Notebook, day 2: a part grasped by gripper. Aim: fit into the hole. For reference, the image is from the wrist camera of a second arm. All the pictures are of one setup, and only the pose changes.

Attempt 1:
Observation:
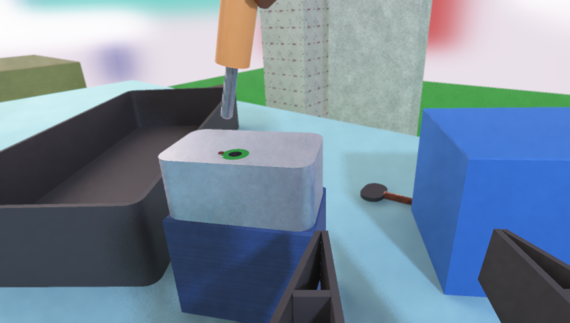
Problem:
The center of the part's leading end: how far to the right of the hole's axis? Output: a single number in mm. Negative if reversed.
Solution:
-1.6
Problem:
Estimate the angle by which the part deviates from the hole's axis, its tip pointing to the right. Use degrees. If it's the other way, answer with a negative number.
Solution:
-12
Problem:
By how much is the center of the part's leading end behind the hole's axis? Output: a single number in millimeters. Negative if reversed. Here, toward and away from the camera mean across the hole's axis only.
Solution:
3.5
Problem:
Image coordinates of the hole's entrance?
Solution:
(235,154)

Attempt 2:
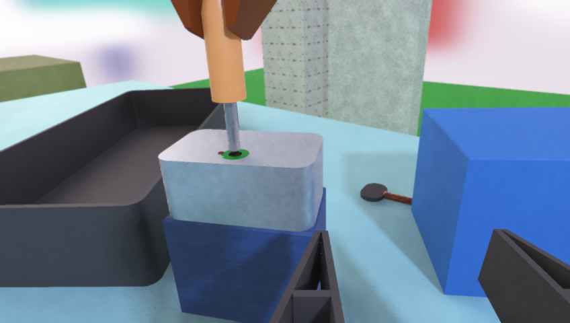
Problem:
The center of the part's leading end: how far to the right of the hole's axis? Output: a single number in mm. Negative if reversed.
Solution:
0.0
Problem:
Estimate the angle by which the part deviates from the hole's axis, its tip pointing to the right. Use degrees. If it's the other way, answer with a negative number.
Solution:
0
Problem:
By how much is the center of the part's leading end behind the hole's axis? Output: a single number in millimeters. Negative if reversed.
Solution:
0.0
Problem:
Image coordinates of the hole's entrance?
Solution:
(235,154)

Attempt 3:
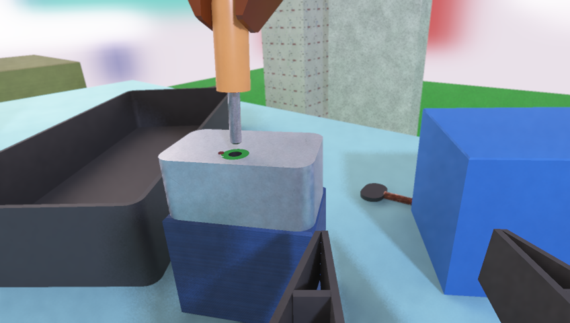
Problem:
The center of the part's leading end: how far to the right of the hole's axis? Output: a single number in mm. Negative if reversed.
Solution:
0.6
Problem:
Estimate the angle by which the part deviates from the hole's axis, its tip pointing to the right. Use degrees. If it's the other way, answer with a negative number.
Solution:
-3
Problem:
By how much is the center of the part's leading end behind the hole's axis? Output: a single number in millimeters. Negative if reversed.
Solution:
1.3
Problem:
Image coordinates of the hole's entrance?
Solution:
(235,154)

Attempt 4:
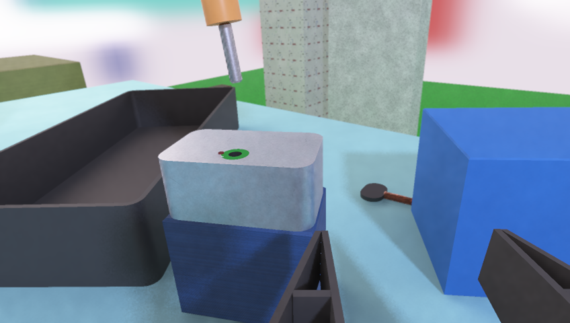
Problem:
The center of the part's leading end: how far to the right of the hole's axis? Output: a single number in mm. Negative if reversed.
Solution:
2.9
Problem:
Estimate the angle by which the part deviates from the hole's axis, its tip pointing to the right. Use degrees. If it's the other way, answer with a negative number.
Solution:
6
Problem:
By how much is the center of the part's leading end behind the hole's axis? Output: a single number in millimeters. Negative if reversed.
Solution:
2.0
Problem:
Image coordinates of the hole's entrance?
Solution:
(235,154)

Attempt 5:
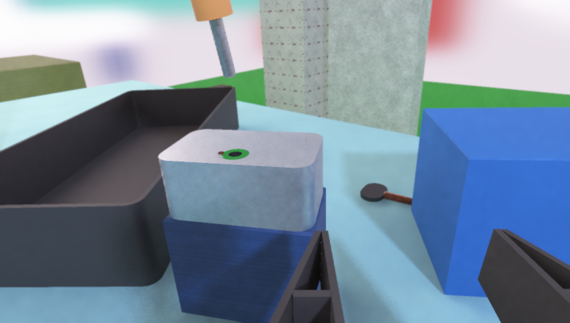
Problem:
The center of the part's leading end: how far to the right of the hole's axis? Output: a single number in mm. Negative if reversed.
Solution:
1.0
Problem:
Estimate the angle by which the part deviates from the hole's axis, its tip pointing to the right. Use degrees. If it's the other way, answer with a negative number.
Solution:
8
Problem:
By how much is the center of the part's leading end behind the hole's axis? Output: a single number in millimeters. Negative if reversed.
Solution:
1.7
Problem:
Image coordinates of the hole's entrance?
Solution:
(235,154)

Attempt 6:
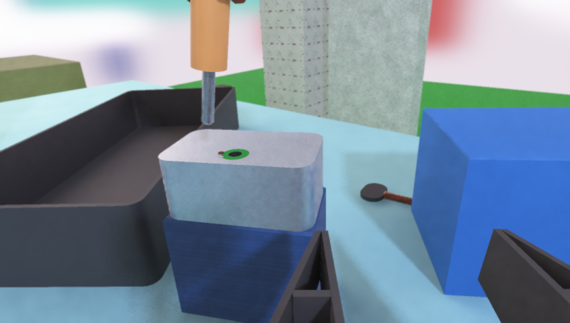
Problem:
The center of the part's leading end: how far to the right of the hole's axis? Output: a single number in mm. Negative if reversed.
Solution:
-7.8
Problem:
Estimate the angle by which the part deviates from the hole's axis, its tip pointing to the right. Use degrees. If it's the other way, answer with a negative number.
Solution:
-9
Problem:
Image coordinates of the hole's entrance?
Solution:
(235,154)

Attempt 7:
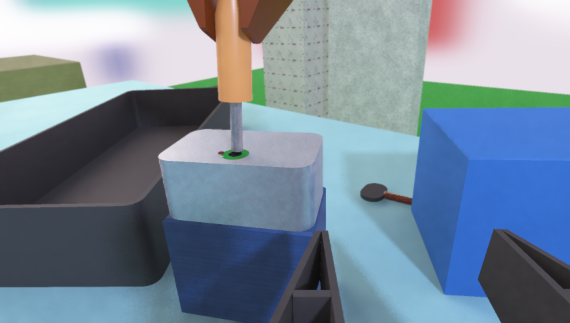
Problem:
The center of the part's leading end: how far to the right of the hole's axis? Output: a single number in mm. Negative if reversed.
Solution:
0.8
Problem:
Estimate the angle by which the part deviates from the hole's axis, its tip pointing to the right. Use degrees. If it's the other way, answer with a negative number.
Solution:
-4
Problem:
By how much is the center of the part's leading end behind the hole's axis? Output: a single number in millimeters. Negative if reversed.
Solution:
1.2
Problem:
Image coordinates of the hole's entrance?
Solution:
(235,154)

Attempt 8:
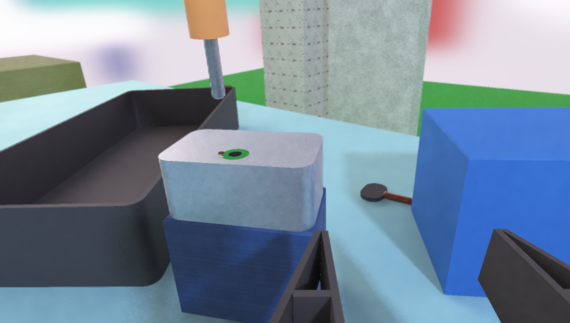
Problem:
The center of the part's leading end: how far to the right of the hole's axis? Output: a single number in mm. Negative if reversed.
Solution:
-3.1
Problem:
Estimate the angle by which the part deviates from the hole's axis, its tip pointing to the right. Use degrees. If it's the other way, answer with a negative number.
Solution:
2
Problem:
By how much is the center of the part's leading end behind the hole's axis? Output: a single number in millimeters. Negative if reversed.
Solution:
-4.9
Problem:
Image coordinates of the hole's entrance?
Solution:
(235,154)
